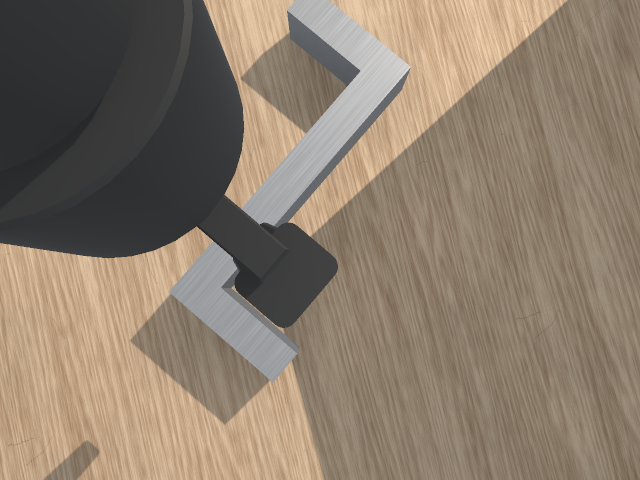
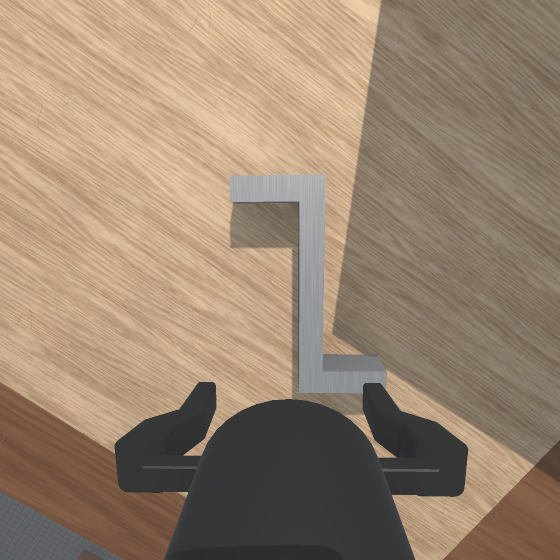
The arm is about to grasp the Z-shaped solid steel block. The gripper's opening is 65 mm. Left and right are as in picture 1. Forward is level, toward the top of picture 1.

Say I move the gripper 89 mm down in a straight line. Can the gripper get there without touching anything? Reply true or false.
true
